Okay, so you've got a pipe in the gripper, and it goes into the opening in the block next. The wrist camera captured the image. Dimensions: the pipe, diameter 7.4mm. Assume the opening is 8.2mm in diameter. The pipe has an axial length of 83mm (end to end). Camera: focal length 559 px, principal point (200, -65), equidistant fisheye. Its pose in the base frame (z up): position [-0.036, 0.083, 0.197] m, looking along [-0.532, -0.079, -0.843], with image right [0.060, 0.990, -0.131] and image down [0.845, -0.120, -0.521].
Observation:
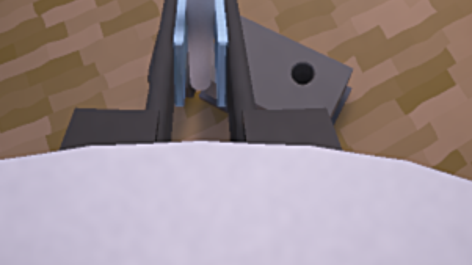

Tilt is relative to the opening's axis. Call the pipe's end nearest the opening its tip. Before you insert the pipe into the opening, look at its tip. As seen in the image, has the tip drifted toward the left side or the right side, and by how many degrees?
The left side, 7.4 degrees
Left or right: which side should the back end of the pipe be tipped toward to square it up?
Left
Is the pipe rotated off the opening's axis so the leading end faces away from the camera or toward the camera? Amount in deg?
away, 1.1°
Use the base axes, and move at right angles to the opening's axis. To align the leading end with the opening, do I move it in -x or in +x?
+x
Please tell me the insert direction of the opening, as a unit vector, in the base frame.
[0.00, 0.00, -1.00]
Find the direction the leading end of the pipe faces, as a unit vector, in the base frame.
[-0.01, -0.13, -0.99]
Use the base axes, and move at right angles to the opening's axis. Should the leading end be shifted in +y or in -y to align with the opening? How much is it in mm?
+y, 36.3 mm
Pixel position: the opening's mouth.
(302, 73)
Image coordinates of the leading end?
(200, 80)
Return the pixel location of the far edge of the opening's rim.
(300, 63)
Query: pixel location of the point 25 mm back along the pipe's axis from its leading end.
(200, 57)
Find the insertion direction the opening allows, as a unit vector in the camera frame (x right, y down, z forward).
[0.13, 0.52, 0.84]
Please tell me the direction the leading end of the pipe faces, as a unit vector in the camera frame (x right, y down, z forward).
[0.00, 0.52, 0.85]
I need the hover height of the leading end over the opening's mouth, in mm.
0.6 mm
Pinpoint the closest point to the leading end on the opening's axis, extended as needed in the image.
(302, 73)
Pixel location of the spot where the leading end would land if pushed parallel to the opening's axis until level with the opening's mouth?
(200, 81)
